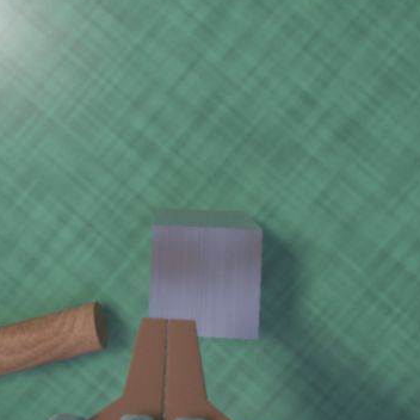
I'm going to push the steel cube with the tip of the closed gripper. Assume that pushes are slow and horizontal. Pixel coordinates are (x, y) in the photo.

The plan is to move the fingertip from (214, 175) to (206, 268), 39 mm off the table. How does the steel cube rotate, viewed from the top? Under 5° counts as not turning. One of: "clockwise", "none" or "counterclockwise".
none
